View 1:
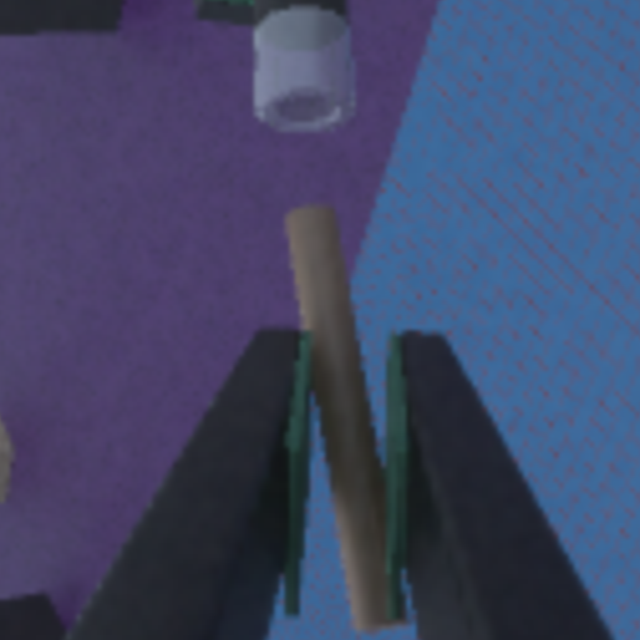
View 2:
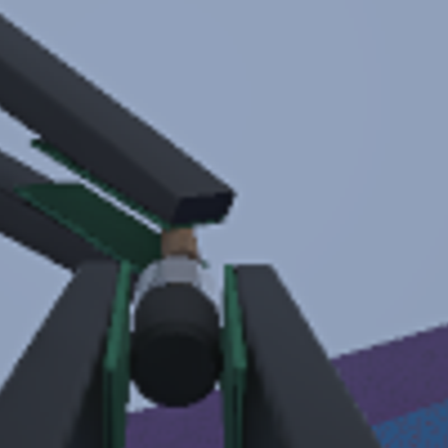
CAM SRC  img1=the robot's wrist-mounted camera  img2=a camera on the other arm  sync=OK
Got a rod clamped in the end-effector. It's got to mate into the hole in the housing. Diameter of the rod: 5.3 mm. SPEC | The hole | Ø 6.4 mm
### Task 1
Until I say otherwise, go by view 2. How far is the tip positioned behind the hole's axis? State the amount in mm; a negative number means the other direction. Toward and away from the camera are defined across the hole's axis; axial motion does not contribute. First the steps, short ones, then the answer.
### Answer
View 2: tip at [183, 268], hole at [176, 295]
View 1: tip at [310, 215], hole at [306, 112]
Let g be the gap along the axis, d the offset away from view 2's camera, and s the offset to the right in view 2
s ≈ 0.8 mm
In view 2 it looks 3.7 mm out along the axis: 0.33 g - 0.94 d + 0.01 s = 3.7
In view 1 it looks 10.7 mm out along the axis: 0.88 g + 0.15 d + 0.44 s = 10.7
Solving: g = 11.7 mm, d = 0.2 mm
Answer: 0.2
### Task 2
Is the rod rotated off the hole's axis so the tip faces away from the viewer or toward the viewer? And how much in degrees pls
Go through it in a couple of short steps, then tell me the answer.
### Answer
Tip at [183, 268]
20 mm back along its center line: [178, 240]
If it were straight, that would be at [182, 227]
The difference has a component of 13.0 px away from the viewer
At about 6.31 px/mm, that's 13.0 / 6.31 = 2.1 mm
Its back end leans asin(2.1 / 20) = 6° that way, so its tip points toward the viewer
Answer: Toward, 6 deg
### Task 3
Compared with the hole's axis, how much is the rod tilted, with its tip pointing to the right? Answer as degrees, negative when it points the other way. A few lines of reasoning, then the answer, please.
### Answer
Tip at [183, 268]
20 mm back along its center line: [178, 240]
If it were straight, that would be at [182, 227]
The difference has a component of 4.0 px to the left
At about 6.59 px/mm, that's 4.0 / 6.59 = 0.6 mm
Its back end leans asin(0.6 / 20) = 2° that way, so its tip points to the right
Answer: 2
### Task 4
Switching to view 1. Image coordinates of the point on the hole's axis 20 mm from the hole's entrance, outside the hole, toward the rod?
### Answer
[315, 288]
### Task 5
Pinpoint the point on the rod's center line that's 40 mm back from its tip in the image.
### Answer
[377, 599]
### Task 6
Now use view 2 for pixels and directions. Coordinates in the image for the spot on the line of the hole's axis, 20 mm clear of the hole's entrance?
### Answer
[177, 249]
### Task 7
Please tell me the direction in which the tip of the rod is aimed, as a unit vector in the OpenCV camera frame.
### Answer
[0.00, 0.07, -1.00]
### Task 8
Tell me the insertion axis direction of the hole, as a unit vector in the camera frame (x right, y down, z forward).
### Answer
[-0.03, 0.17, -0.98]
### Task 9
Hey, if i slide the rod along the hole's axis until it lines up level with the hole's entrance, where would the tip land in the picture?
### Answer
[183, 296]
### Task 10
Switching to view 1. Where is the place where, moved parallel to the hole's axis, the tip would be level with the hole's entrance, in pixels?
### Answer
[305, 116]
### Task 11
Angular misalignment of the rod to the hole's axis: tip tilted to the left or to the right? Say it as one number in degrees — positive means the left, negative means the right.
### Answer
6
